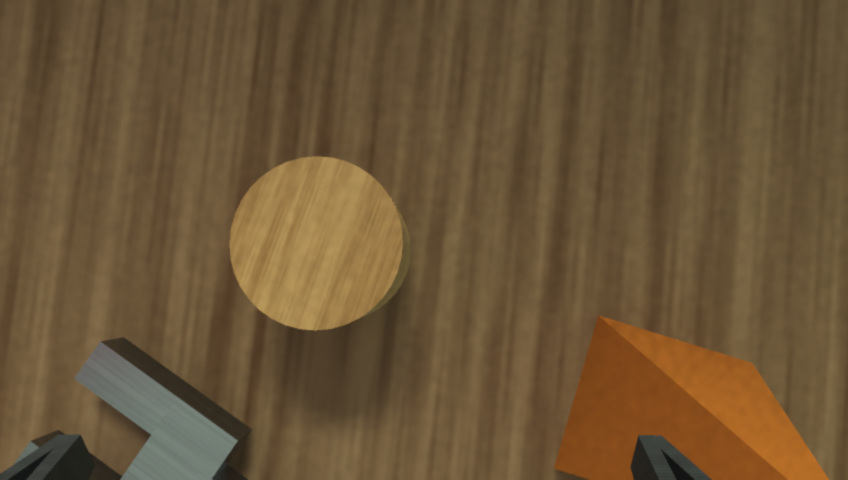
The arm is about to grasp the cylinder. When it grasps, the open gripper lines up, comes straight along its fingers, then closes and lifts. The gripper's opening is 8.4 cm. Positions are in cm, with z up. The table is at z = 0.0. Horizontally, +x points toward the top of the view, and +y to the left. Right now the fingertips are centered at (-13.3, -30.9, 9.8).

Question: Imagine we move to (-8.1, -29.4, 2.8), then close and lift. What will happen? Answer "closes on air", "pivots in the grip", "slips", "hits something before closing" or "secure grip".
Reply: secure grip

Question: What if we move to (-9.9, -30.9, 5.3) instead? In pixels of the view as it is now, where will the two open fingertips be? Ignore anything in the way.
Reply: (208, 248) and (566, 245)

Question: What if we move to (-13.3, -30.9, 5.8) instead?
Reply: (195, 398) and (574, 398)

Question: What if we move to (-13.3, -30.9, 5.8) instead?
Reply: (196, 397) and (573, 397)

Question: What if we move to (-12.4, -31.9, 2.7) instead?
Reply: (280, 341) and (584, 340)

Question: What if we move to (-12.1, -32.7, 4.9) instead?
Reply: (289, 340) and (644, 339)
